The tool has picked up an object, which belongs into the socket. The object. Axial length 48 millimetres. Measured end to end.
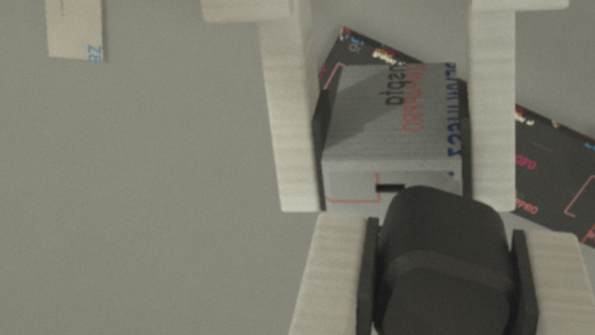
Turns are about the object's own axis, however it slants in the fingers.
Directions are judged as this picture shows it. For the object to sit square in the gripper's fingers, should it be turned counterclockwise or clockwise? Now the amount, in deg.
14° counterclockwise
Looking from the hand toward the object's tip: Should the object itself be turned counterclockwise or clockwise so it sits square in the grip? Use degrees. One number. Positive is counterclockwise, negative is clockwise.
14
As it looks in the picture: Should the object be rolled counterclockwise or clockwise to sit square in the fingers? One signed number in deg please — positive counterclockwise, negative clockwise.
14
